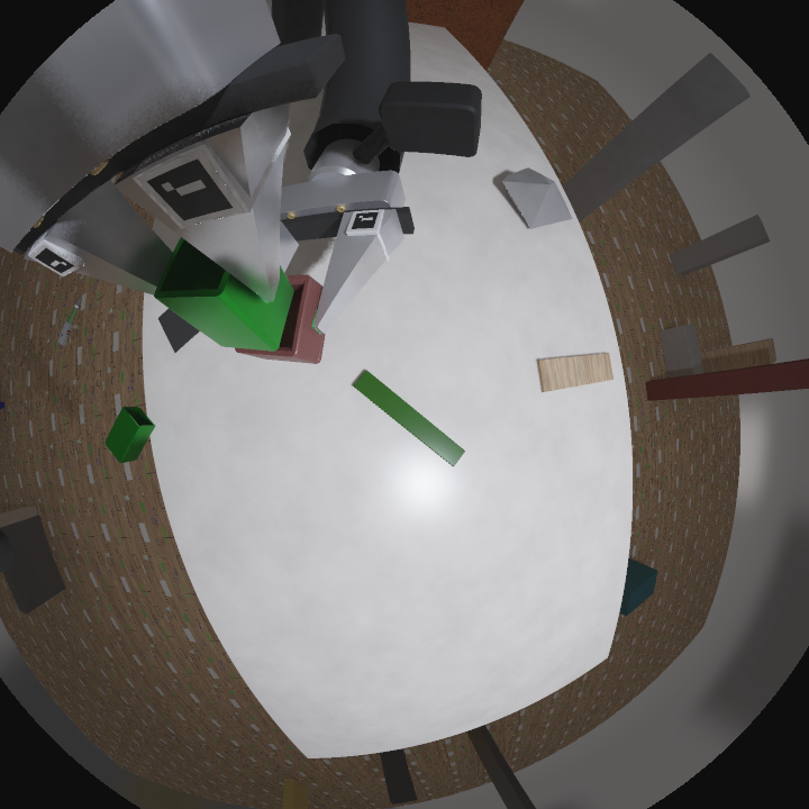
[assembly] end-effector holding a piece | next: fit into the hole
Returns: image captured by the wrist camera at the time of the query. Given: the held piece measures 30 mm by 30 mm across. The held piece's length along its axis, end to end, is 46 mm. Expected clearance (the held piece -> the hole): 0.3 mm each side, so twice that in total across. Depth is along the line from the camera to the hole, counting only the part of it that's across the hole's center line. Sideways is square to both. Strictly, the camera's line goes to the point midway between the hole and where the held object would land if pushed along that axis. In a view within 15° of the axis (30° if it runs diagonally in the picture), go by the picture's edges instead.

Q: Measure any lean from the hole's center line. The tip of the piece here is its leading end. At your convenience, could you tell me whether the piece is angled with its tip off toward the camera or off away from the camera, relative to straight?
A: Away

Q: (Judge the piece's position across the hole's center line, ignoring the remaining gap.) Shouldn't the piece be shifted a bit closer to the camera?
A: No

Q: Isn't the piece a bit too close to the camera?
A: Yes

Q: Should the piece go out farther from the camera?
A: Yes

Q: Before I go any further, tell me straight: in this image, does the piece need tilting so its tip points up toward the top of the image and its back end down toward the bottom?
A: Yes

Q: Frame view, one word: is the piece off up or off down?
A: down
